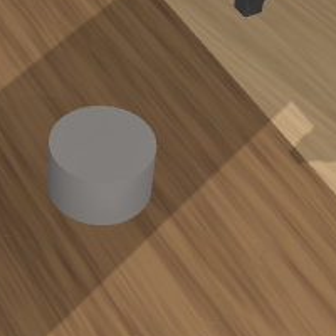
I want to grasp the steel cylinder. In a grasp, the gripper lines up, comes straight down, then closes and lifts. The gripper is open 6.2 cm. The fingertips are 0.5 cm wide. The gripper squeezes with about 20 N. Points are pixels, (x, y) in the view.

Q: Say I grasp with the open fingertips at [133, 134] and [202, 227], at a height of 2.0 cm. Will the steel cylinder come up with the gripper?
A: No.
